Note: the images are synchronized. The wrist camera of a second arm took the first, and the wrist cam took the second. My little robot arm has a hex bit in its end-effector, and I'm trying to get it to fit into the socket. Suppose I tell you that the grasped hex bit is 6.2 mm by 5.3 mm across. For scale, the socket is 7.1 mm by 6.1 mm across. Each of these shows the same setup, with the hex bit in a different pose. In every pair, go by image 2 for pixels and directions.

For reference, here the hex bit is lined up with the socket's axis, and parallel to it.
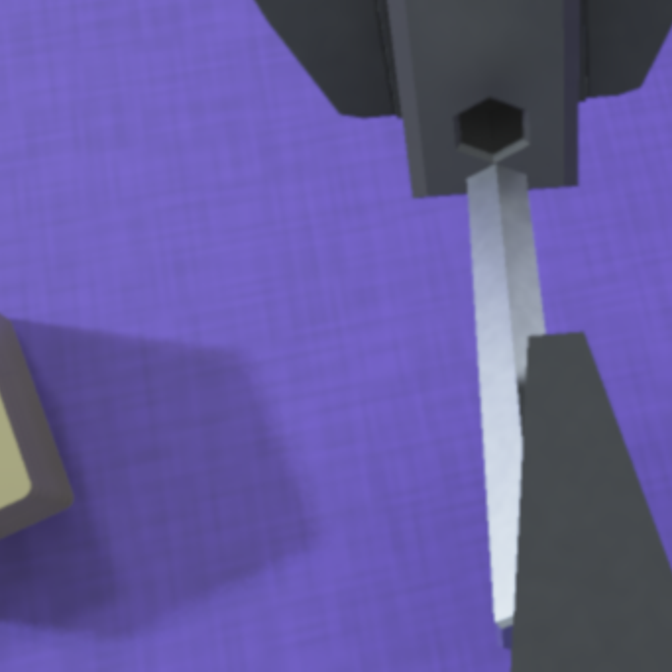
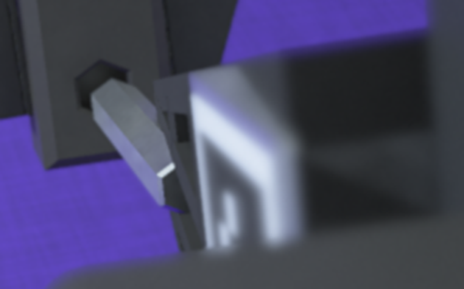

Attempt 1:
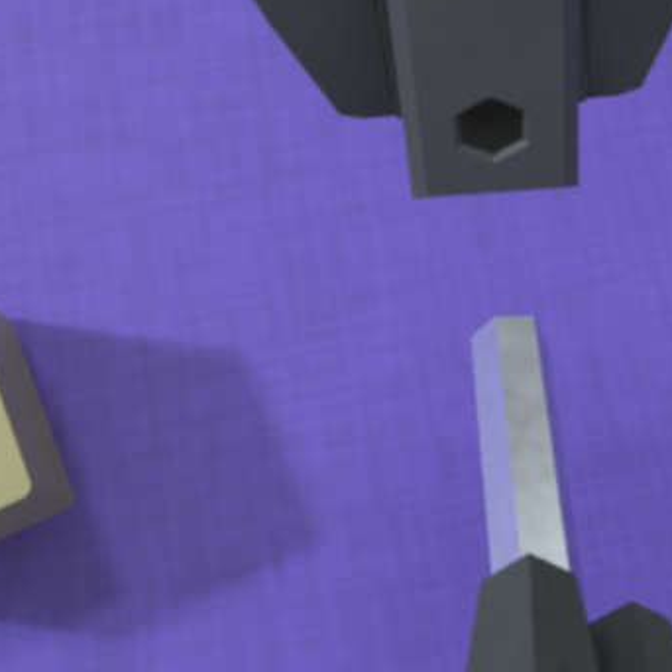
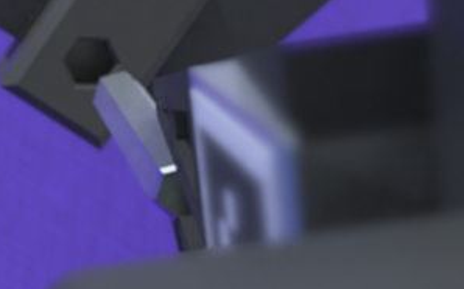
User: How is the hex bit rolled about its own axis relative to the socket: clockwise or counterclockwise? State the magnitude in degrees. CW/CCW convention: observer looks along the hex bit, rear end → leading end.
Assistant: 20 degrees counterclockwise
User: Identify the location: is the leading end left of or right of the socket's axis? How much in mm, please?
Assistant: 0 mm
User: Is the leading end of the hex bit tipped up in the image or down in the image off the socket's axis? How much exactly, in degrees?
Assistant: 2 degrees up
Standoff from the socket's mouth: 26 mm

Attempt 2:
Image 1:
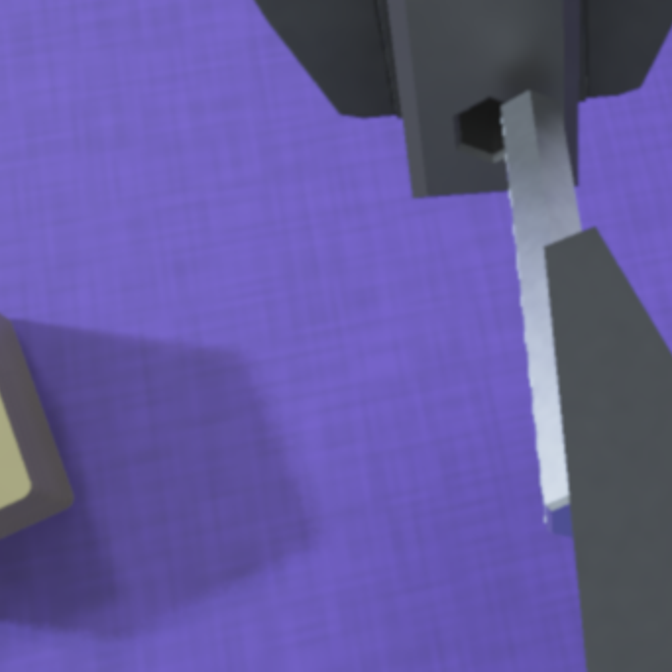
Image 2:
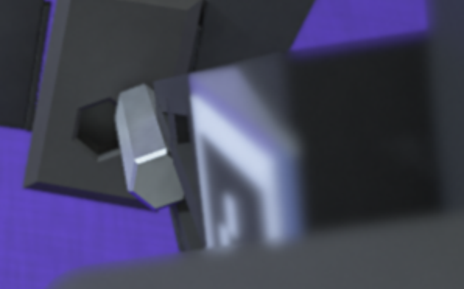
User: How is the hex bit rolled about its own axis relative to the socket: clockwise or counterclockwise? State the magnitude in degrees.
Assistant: 1 degree counterclockwise
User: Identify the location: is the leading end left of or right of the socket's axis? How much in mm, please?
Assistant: 4 mm right
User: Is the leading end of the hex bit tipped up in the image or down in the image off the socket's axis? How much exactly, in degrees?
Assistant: 0 degrees
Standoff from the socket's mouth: 3 mm

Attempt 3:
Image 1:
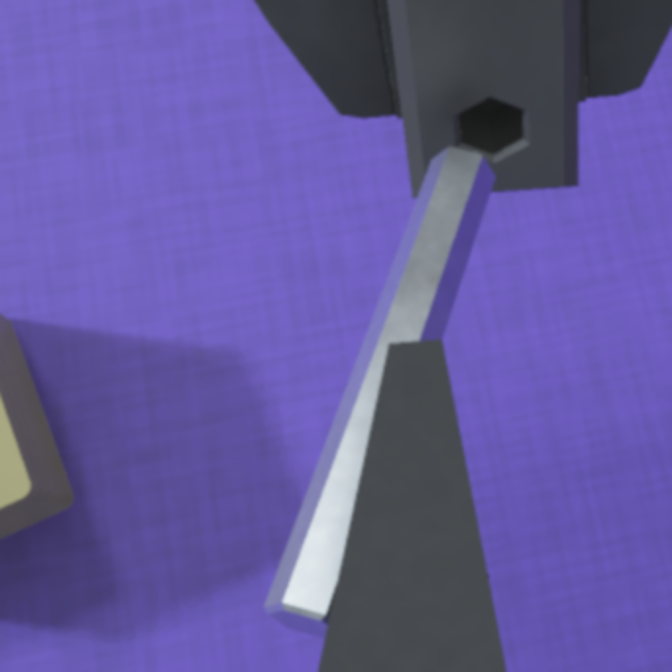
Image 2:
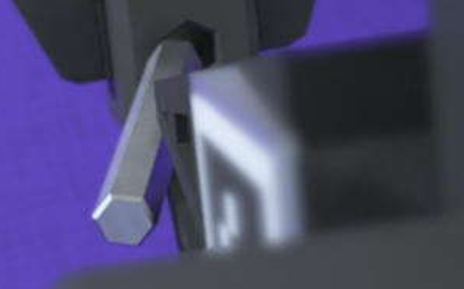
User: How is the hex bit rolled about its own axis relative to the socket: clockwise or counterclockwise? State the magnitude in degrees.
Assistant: 20 degrees counterclockwise
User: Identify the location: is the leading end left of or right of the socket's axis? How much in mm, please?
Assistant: 3 mm left
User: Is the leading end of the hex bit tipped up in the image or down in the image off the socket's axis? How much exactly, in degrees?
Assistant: 13 degrees up
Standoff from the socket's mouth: 5 mm

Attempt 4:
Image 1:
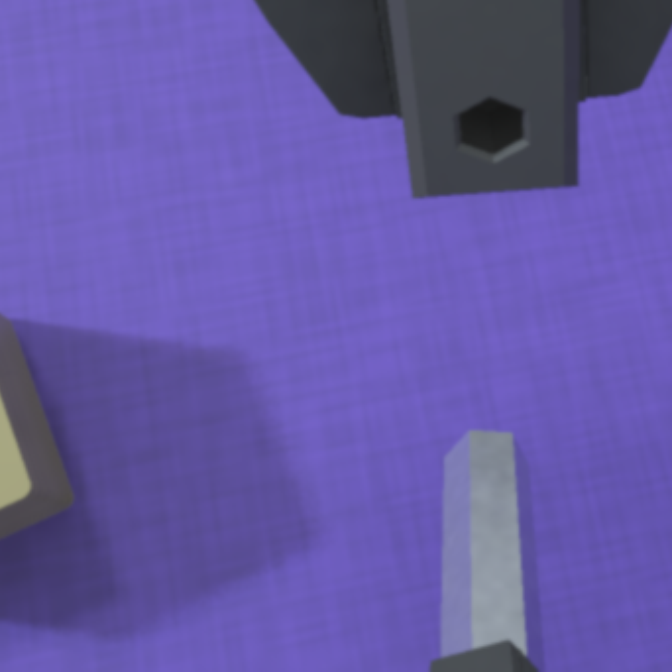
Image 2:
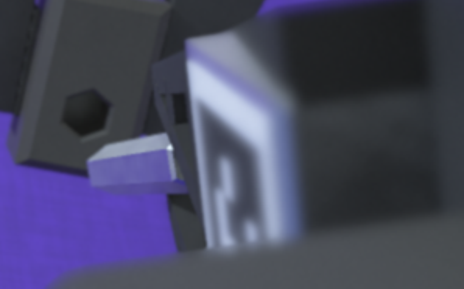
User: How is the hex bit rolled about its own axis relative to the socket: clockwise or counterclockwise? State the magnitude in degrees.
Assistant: 20 degrees counterclockwise
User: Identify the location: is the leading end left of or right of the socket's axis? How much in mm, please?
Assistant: 3 mm left
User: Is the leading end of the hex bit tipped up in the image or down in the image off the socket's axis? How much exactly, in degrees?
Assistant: 14 degrees down
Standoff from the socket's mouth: 37 mm

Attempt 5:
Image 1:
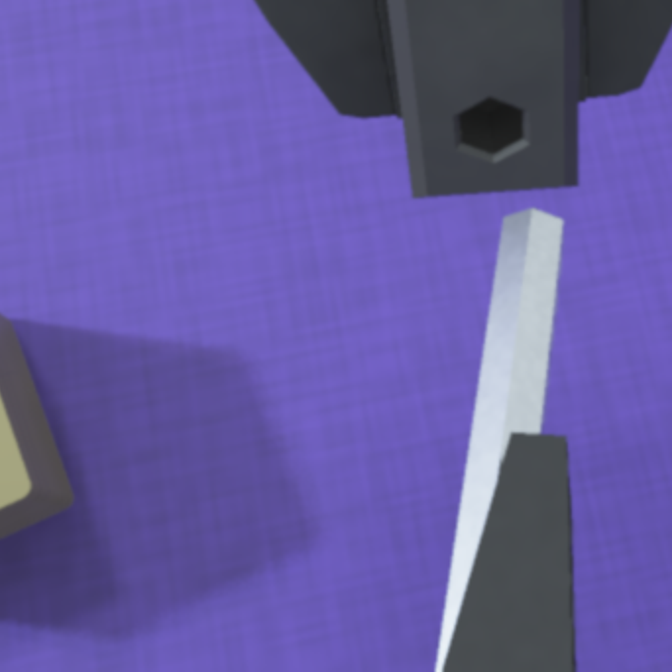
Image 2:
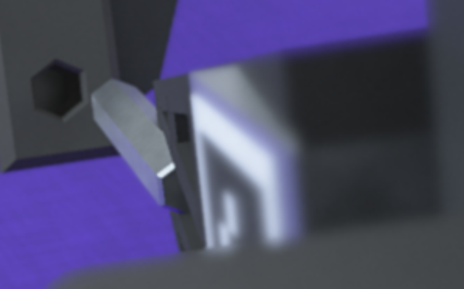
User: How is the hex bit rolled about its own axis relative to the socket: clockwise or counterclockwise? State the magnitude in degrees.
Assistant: 2 degrees counterclockwise
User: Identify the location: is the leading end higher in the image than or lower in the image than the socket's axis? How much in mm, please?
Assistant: 2 mm lower
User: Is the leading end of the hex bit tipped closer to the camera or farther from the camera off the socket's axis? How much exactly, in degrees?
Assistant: 10 degrees farther
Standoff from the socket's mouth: 11 mm
